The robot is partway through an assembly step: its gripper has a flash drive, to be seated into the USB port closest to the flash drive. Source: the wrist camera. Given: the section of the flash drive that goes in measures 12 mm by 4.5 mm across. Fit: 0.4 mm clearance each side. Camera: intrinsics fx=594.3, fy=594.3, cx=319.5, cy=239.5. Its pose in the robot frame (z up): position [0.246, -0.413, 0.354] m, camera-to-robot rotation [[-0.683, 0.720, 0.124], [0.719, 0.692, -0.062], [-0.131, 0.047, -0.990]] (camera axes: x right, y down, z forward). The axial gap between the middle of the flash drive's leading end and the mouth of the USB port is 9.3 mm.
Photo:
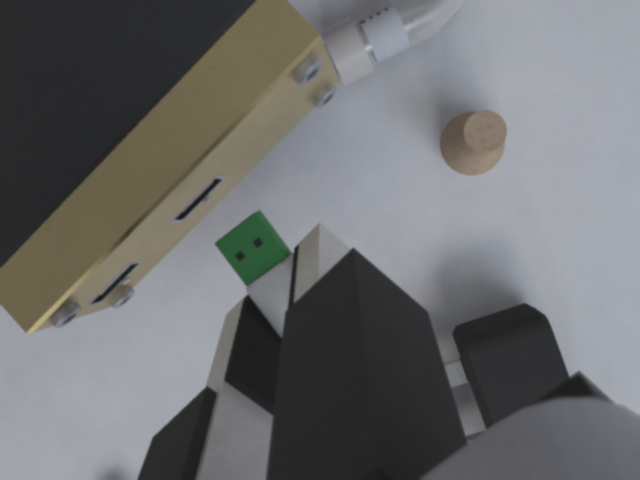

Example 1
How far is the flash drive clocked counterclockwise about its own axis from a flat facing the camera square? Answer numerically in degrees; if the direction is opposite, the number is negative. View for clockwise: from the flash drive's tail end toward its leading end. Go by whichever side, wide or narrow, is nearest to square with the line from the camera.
24

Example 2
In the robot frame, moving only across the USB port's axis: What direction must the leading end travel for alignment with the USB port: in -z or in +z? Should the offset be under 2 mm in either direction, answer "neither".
+z

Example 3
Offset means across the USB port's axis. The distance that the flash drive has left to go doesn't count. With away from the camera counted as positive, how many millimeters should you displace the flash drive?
-4.0 mm

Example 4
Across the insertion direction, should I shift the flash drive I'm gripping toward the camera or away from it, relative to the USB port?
I should shift it toward the camera.

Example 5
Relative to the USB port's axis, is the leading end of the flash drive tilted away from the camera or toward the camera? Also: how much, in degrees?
toward, 6 degrees

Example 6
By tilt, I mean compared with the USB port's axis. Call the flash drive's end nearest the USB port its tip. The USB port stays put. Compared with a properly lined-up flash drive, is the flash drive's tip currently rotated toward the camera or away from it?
The tip is rotated 6° toward the camera.

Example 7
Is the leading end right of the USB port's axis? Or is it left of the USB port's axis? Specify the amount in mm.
right, 2.1 mm

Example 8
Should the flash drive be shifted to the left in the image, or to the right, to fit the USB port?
It should be shifted to the left.

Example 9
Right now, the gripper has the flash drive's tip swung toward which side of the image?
Right

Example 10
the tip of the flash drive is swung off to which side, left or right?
right

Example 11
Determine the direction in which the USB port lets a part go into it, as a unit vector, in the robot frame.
[-0.05, -1.00, 0.00]

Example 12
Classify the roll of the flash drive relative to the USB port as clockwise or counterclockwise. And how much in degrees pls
counterclockwise, 11 degrees

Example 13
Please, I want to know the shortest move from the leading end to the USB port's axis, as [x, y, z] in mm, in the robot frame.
[1.2, -0.1, 4.3]

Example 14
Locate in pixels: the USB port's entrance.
[198, 199]

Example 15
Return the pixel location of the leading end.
[237, 226]

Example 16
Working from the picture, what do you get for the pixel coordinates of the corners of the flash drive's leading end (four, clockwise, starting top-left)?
[213, 243], [253, 212], [260, 209], [221, 239]

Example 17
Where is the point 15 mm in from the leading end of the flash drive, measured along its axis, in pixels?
[277, 280]

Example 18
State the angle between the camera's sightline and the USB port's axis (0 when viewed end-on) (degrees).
76 degrees

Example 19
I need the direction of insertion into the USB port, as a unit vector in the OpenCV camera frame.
[-0.68, -0.73, 0.06]

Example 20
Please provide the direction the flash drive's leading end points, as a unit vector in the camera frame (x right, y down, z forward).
[-0.59, -0.80, -0.04]

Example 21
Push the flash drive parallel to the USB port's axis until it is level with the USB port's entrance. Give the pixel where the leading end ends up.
[208, 196]

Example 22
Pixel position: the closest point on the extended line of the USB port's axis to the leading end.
[227, 230]
